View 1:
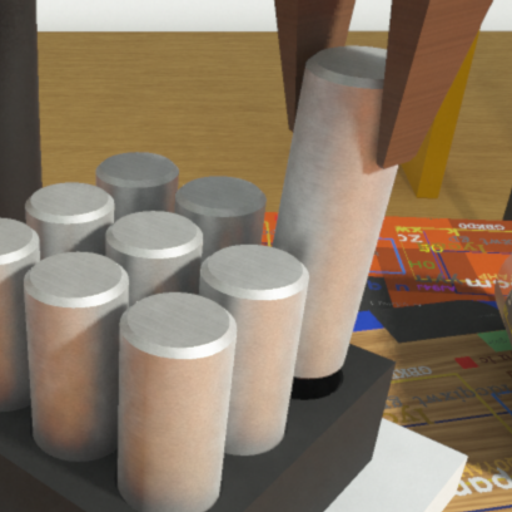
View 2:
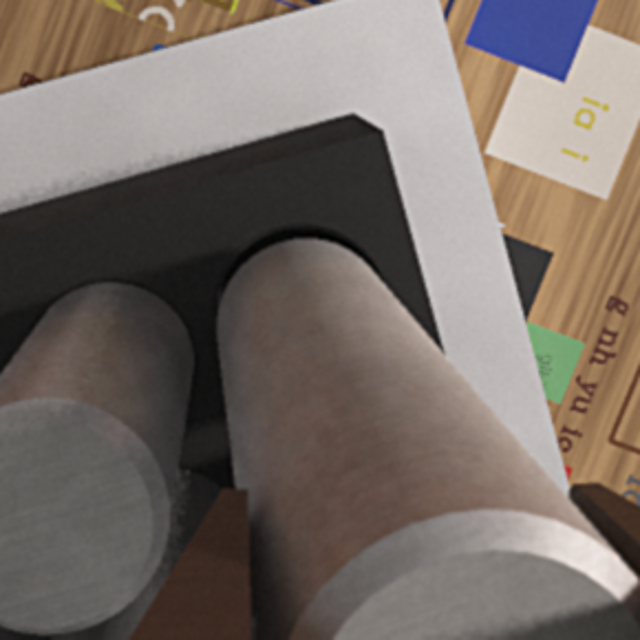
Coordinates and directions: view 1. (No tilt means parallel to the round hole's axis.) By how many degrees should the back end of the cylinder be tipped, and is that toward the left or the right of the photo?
3°, toward the left.
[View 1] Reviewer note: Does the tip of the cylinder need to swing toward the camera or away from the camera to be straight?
The tip needs to swing 2° toward the camera.
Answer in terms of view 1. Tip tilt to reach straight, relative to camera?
2° toward the camera.
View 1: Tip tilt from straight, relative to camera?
2° away from the camera.
